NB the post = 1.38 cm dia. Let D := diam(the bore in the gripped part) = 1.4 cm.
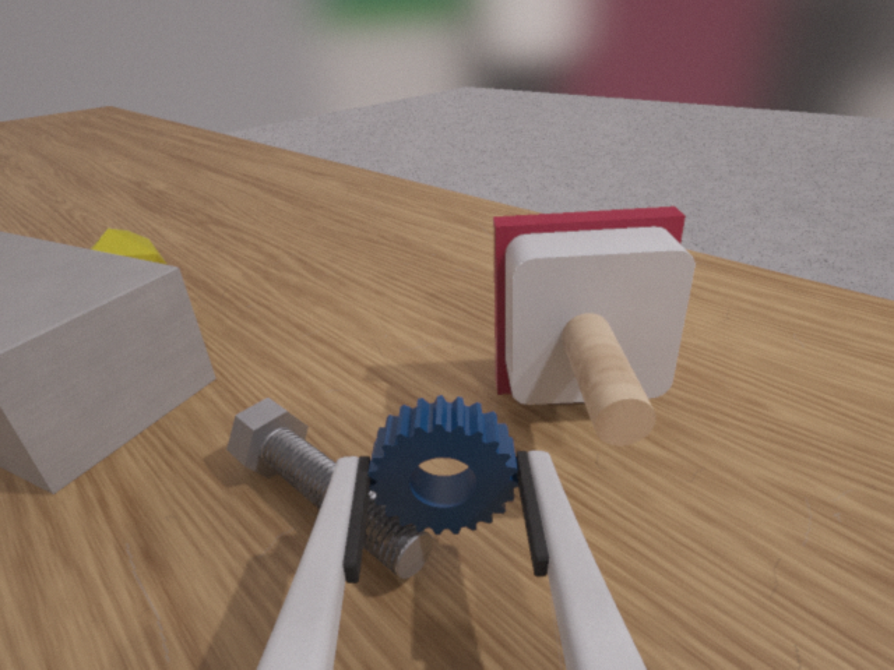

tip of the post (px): (625, 422)
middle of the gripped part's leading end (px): (443, 452)
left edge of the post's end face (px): (594, 428)
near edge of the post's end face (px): (622, 399)
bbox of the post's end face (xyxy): [594, 398, 655, 445]
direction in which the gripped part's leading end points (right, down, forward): [0.01, -0.50, 0.87]
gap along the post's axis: 4 mm
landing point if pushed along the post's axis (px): (443, 441)
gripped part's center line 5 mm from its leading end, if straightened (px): (444, 468)
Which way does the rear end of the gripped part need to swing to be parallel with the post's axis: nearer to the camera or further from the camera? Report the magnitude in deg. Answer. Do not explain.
further, 2°
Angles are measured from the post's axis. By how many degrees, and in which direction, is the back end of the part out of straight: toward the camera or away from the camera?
2°, toward the camera
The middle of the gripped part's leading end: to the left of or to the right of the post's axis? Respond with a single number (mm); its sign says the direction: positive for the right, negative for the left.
-41
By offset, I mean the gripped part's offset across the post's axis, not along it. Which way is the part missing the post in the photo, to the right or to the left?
It's missing it to the left.
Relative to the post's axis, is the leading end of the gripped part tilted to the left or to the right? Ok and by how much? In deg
right, 1°
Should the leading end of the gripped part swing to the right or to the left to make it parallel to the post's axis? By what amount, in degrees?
left, 1°
